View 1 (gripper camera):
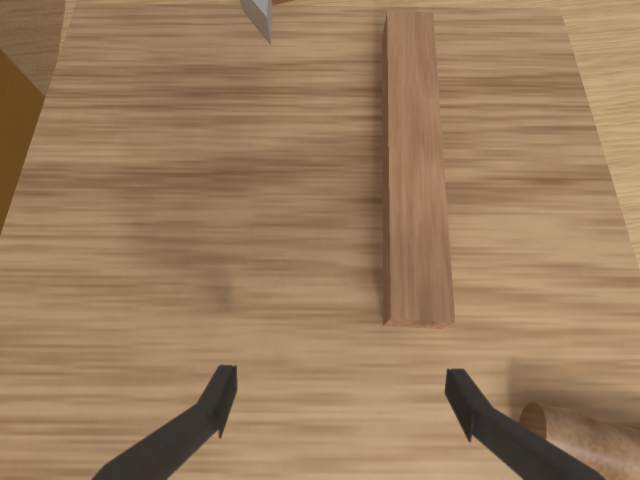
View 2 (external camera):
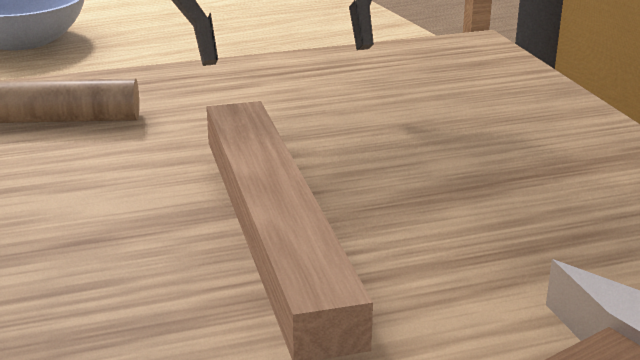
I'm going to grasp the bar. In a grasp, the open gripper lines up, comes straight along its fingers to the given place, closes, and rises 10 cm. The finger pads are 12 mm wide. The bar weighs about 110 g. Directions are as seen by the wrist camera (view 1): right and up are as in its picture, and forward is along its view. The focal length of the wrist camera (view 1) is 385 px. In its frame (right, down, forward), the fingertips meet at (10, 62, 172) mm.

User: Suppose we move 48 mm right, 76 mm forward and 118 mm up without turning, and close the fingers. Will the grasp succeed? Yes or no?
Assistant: Yes

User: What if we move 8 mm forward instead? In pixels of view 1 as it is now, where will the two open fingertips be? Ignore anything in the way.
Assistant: (240, 371) and (440, 374)
